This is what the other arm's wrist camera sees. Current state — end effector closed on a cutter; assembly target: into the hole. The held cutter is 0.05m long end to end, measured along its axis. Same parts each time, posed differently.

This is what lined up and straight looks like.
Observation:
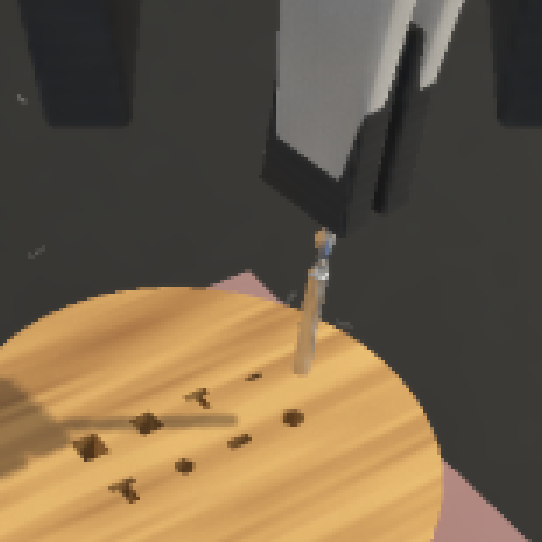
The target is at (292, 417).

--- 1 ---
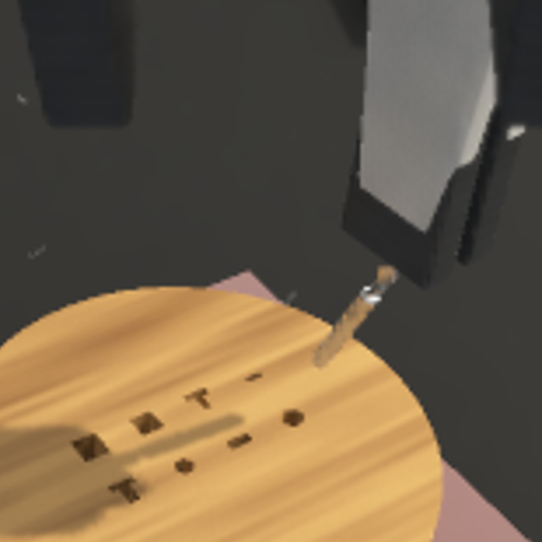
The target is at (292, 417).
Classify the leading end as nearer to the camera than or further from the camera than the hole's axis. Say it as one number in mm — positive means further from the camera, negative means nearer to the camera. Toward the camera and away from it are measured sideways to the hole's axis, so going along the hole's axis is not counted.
1.0
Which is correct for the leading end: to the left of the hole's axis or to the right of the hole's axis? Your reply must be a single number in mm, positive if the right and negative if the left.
2.7
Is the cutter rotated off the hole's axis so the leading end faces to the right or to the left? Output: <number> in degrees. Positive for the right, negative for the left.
-16
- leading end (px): (318, 361)
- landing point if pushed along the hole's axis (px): (308, 415)

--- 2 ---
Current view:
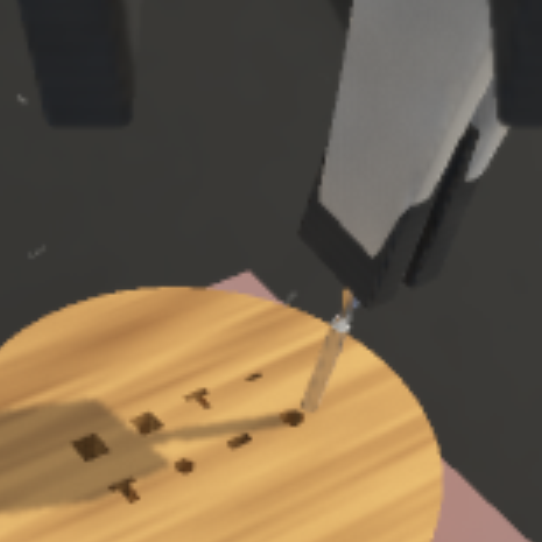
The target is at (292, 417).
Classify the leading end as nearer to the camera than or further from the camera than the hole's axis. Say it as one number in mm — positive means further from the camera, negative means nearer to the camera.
0.6
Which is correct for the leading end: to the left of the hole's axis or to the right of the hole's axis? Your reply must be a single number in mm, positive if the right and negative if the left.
2.6
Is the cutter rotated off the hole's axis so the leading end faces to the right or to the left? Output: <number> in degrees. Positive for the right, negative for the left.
-6
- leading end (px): (309, 406)
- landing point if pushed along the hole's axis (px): (307, 417)

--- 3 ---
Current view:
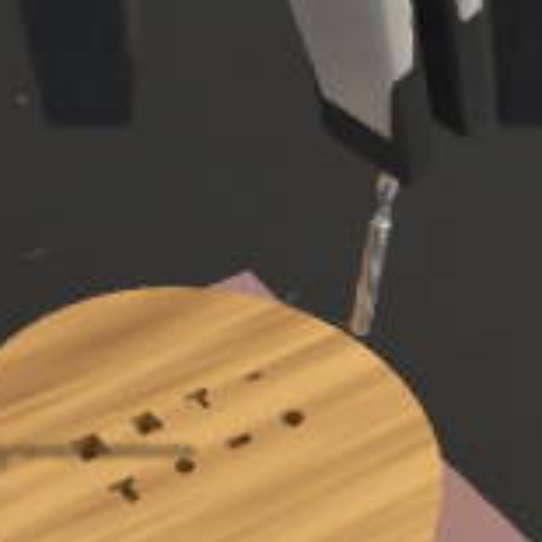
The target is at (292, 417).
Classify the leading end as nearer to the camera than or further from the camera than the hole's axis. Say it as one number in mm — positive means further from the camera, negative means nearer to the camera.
-4.1
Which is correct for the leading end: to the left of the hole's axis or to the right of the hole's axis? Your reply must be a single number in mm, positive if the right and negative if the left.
8.3
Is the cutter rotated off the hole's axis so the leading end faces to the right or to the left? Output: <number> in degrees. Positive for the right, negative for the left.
1
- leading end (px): (359, 330)
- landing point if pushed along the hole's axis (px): (336, 443)

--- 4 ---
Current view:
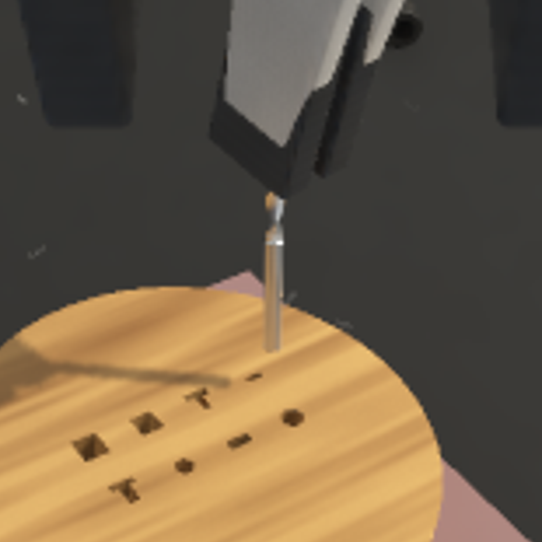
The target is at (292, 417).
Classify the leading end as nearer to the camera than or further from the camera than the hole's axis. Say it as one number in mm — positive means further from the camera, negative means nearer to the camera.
7.9
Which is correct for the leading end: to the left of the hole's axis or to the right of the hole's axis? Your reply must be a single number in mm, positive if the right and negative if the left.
-5.5
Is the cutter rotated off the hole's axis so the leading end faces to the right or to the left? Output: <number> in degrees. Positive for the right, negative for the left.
7
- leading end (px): (272, 348)
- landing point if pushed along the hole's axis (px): (266, 380)

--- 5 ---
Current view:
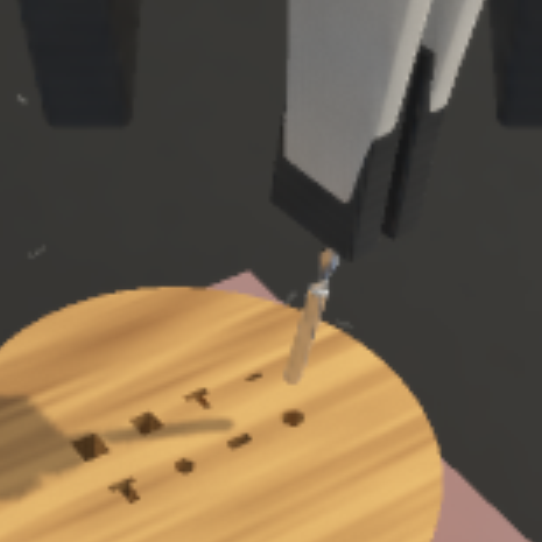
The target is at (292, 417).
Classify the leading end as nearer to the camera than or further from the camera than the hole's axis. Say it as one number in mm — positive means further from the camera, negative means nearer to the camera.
-1.4
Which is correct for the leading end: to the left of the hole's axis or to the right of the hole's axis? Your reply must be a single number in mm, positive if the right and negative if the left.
-1.3
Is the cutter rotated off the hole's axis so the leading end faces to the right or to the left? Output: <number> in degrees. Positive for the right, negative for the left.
-5
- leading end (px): (291, 378)
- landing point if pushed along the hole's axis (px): (283, 421)

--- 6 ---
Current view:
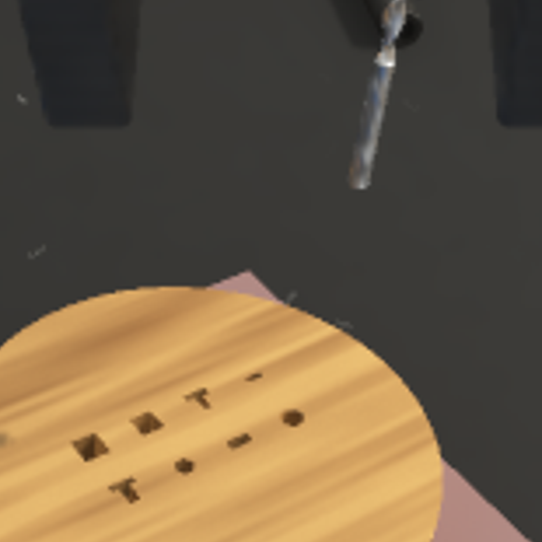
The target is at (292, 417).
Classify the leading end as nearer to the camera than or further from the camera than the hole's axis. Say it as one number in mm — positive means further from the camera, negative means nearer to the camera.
-1.9
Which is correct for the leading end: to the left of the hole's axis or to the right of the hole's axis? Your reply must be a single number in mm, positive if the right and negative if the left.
3.5
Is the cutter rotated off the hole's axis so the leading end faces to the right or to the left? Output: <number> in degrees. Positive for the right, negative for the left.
-1
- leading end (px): (357, 184)
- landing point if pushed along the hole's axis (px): (310, 428)

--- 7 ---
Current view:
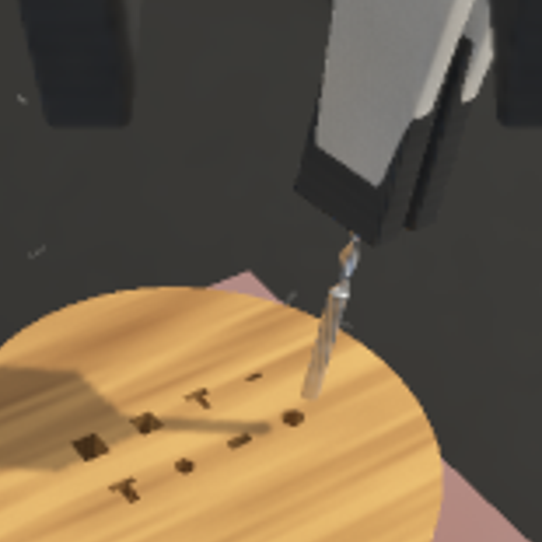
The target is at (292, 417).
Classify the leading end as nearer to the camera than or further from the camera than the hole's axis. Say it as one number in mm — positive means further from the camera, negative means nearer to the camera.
-1.7
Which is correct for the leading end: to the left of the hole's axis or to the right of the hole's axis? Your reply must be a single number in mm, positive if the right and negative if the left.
2.2
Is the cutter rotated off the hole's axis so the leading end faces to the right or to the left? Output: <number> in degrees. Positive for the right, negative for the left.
-4
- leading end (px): (309, 396)
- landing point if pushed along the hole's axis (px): (303, 426)
